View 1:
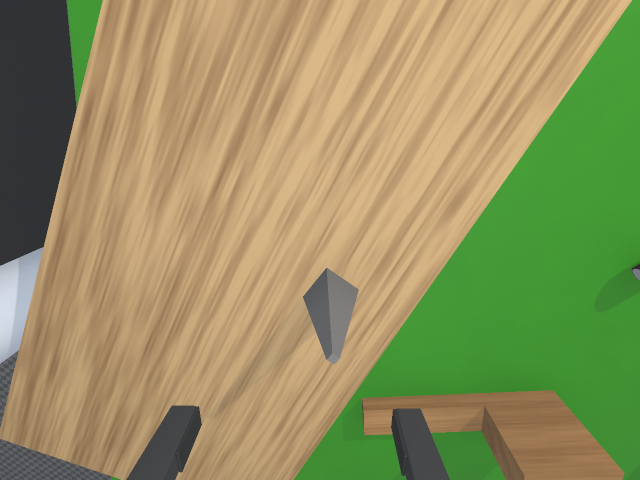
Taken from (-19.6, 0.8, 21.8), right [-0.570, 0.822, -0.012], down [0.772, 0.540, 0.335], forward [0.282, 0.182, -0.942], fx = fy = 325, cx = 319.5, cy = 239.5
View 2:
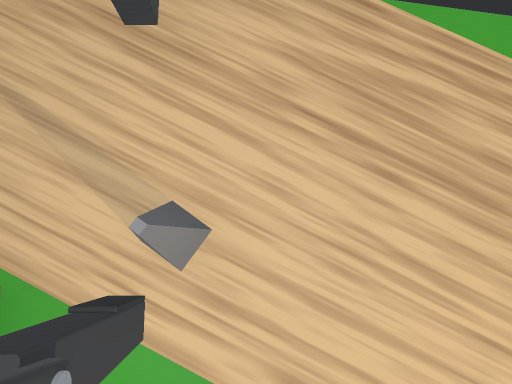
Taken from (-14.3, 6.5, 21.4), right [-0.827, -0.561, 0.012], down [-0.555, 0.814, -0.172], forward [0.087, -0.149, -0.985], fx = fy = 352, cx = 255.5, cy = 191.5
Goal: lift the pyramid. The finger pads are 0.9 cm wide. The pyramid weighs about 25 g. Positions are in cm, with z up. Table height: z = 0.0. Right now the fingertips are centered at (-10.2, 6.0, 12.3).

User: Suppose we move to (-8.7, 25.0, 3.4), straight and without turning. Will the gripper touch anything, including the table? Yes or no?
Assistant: Yes

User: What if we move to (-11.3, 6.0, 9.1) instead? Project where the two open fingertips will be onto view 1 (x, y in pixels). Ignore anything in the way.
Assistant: (236, 342) and (393, 344)

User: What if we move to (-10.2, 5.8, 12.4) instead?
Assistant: (193, 414) and (387, 417)

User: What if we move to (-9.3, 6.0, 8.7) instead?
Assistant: (218, 364) and (366, 366)
